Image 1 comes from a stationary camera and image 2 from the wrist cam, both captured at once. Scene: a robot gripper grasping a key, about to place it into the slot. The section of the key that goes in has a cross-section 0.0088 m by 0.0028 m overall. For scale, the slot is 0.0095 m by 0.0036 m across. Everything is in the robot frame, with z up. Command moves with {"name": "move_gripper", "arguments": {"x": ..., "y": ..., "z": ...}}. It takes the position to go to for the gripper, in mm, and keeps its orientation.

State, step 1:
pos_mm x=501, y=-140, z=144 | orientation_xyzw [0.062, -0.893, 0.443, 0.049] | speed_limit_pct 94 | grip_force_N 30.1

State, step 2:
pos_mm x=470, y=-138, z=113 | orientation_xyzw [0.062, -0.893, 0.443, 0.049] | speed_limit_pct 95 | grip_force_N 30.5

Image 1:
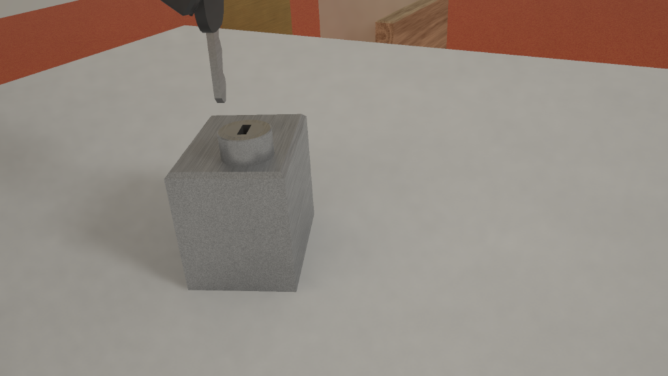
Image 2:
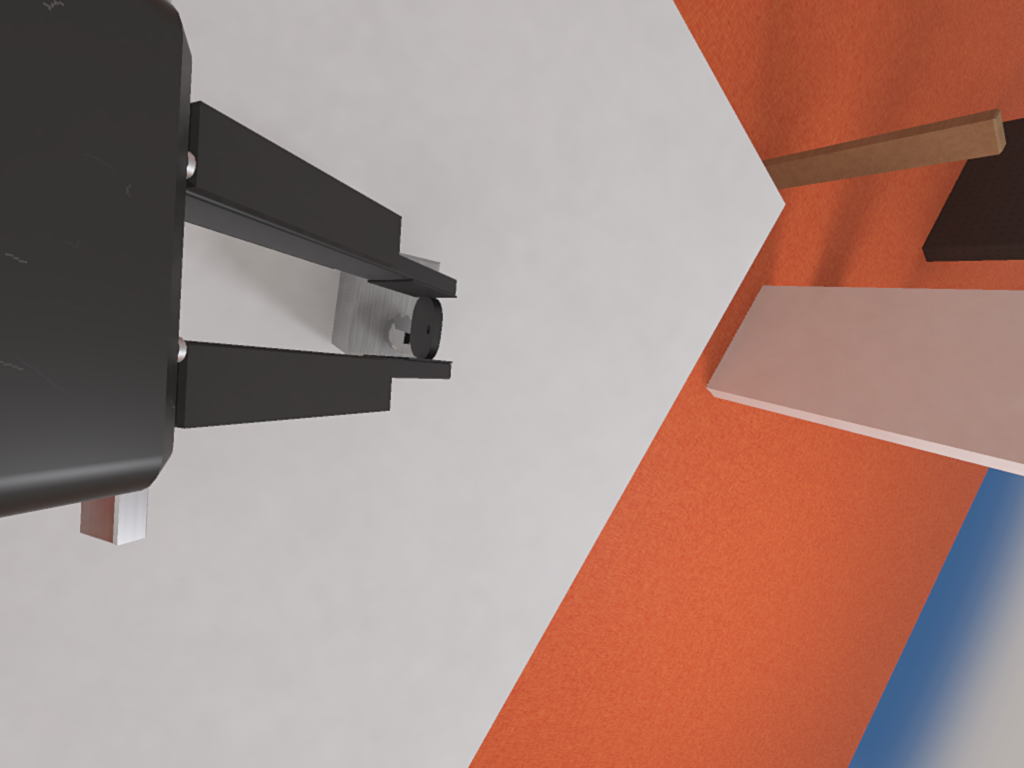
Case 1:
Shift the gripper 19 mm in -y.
{"name": "move_gripper", "arguments": {"x": 470, "y": -157, "z": 113}}
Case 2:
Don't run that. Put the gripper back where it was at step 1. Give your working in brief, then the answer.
Now at x=470, y=-138, z=113
Move by x=31, y=-2, z=31
x: 470 + 31 = 501
y: -138 - 2 = -140
z: 113 + 31 = 144
Answer: {"name": "move_gripper", "arguments": {"x": 501, "y": -140, "z": 144}}
